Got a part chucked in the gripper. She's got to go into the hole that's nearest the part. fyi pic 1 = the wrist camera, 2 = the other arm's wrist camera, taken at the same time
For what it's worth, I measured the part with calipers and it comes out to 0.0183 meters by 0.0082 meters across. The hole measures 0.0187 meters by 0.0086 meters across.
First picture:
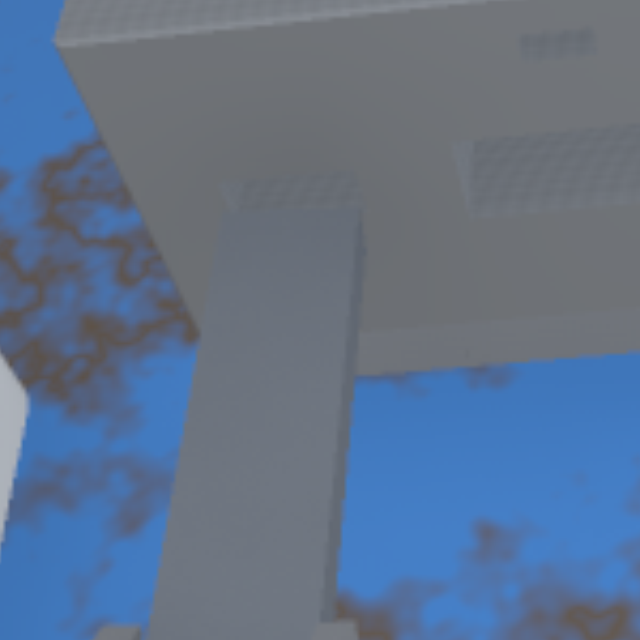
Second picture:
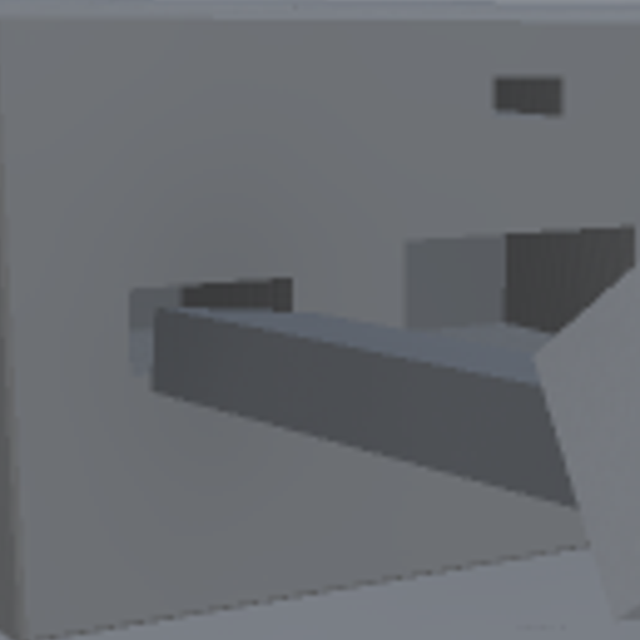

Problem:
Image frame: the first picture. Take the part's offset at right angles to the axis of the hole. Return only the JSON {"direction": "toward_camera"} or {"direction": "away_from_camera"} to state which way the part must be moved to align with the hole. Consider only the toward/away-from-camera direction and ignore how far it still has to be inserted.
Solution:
{"direction": "toward_camera"}

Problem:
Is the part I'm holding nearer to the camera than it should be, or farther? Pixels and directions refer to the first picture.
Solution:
It's farther than it should be.

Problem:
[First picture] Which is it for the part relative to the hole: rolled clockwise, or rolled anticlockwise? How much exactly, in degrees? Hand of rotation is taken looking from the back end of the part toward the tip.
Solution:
6° clockwise

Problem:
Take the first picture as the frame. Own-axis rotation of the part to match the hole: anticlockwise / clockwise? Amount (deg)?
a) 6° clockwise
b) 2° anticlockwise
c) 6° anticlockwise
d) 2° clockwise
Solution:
c

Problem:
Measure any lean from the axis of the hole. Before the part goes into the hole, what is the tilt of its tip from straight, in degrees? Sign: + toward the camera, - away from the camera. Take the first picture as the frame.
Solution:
-2°

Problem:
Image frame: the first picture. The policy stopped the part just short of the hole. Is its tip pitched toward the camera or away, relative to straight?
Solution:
Its tip is pitched away from the camera.

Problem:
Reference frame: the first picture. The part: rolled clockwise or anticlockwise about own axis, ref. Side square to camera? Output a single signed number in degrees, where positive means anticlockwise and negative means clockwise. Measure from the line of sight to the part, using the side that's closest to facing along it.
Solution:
14
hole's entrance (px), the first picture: (294, 198)
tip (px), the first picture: (295, 231)
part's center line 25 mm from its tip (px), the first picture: (276, 373)
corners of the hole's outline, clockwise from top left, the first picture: (217, 182), (354, 169), (368, 213), (236, 226)
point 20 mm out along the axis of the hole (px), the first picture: (278, 311)
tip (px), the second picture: (235, 351)
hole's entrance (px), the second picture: (213, 326)
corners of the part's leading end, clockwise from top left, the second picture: (155, 306), (316, 312), (310, 393), (151, 391)
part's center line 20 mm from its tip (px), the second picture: (343, 376)
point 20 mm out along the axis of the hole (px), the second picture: (316, 357)
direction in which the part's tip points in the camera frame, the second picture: [-0.59, -0.23, 0.78]
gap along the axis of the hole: 4 mm
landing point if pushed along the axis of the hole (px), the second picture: (214, 344)
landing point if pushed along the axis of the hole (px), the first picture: (298, 207)
